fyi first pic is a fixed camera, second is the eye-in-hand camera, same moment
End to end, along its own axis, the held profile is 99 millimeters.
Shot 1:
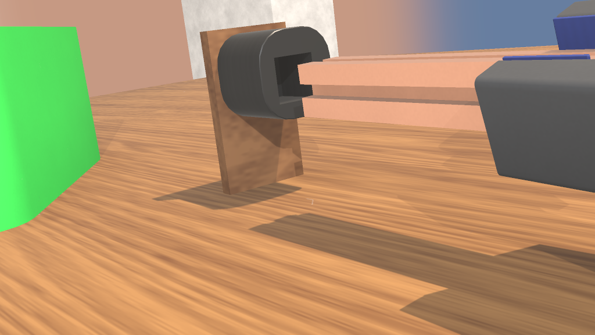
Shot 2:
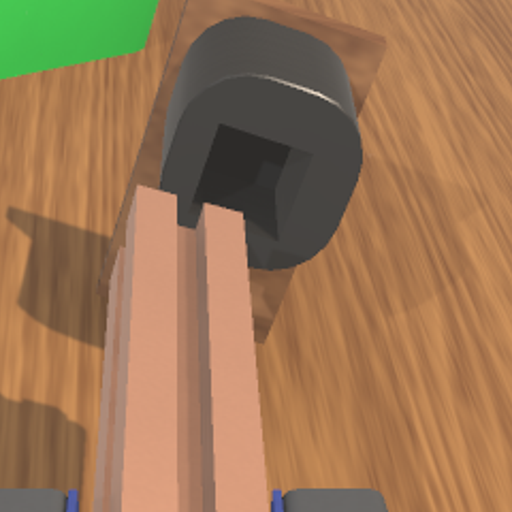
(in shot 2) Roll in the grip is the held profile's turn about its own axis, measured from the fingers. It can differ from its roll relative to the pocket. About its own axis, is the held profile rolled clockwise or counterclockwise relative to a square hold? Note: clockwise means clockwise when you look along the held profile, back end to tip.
clockwise

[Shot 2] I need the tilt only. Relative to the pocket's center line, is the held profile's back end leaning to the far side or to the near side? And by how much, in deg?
far side, 1°

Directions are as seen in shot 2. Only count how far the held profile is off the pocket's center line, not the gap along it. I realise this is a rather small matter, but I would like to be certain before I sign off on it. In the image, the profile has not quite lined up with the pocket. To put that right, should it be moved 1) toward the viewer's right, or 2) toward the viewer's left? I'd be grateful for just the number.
1

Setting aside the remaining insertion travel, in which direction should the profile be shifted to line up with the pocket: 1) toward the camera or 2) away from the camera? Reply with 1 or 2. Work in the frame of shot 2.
2

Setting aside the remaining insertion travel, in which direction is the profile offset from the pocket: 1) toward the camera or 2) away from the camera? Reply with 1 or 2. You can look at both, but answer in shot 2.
1

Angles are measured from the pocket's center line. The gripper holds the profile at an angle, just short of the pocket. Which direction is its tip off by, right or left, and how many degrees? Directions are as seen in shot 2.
Left, 2 degrees

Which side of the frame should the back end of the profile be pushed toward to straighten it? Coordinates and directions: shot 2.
Left
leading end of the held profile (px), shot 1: (320, 86)
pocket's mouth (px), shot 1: (295, 77)
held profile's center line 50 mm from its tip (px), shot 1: (458, 89)
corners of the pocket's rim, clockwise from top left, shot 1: (274, 57), (311, 52), (316, 97), (279, 104)
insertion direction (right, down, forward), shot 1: [-0.59, -0.10, 0.80]
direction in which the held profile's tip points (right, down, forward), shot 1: [-0.62, -0.11, 0.78]
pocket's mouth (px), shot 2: (249, 184)
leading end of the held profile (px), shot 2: (175, 247)
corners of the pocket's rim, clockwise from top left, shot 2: (219, 123), (313, 154), (278, 241), (187, 213)
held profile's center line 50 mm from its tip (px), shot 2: (175, 458)
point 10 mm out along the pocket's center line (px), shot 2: (250, 211)
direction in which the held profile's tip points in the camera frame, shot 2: [0.00, -0.65, 0.76]
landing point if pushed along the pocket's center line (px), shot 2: (180, 168)
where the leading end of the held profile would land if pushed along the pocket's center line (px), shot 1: (268, 85)

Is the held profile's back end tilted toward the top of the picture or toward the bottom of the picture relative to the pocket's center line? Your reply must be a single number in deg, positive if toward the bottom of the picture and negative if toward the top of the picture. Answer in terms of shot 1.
+1

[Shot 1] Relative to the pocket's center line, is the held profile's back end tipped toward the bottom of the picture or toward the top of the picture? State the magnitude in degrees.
down, 1°
